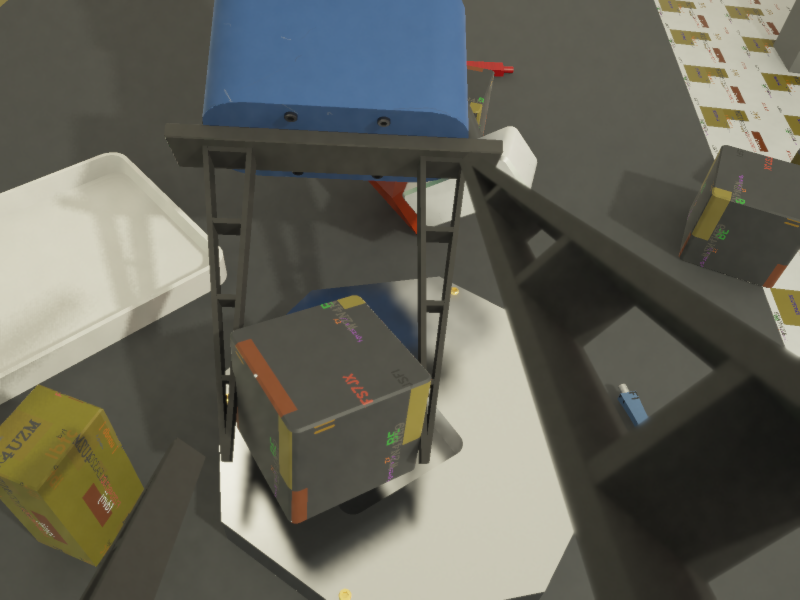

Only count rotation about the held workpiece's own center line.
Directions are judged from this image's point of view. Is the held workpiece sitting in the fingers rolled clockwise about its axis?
no
